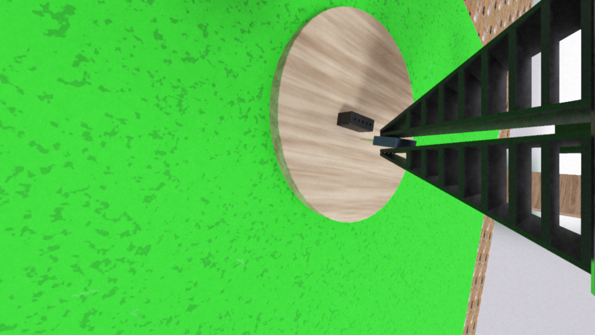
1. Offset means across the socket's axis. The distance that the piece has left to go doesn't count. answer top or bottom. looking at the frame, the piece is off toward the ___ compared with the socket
bottom

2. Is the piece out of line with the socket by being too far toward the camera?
Yes

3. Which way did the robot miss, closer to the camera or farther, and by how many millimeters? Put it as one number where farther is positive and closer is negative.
-2.7 mm

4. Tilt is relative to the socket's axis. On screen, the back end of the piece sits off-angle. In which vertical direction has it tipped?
Down

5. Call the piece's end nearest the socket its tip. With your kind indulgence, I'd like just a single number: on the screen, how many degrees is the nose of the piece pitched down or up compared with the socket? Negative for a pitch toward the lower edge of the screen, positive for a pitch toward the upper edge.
+6°

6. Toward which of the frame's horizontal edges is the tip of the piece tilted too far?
Toward the top edge

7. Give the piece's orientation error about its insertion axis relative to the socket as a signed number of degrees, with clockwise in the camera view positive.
-6°

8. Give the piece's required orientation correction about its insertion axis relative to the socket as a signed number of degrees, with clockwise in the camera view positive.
6°

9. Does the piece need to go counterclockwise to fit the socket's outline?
No
